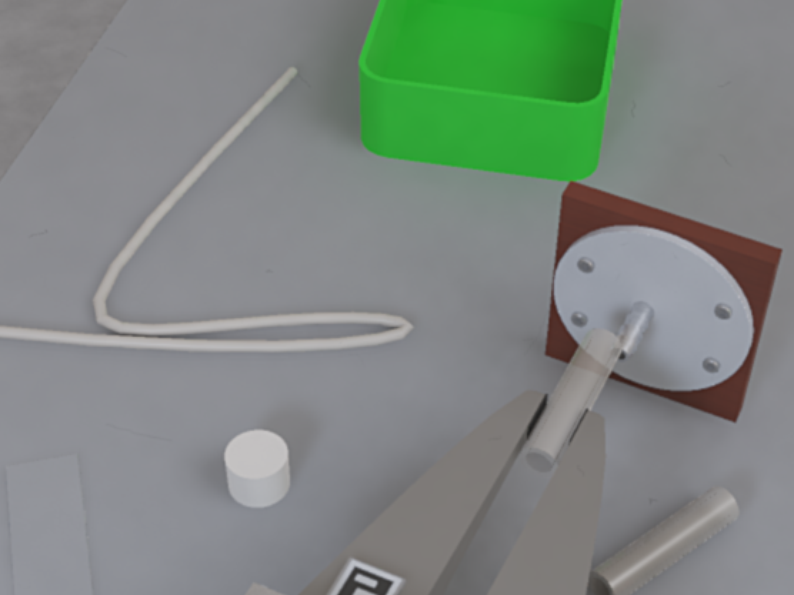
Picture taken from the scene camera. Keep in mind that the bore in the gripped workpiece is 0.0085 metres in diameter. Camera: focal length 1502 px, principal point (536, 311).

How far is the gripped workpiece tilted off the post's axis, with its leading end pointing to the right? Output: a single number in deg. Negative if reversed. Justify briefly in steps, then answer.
Leading end at (603, 342)
50 mm back along its center line: (545, 450)
If it were straight, that would be at (545, 450)
The difference has a component of 0.0 px to the right
At about 3.3 px/mm, that's 0.0 / 3.3 = 0.0 mm
Its tail end leans asin(0.0 / 50) = 0° that way
Final answer: 0

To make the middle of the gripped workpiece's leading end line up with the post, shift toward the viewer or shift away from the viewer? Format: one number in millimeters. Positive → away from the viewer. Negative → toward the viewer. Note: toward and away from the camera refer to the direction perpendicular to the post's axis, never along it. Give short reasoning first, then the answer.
Leading end at (603, 342), post at (619, 355)
Gap along the axis ≈ 0.1 mm
Pushed straight on, it lands at (603, 342)
Its miss has a component of 3.9 px toward the viewer
Scale that way ≈ 2.03 px/mm
Offset = 3.9 / 2.03 = 1.9 mm
Final answer: +1.9
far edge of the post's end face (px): (616, 360)
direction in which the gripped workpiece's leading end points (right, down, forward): [0.39, -0.64, 0.66]
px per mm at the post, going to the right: 3.1
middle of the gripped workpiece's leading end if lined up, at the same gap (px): (619, 355)
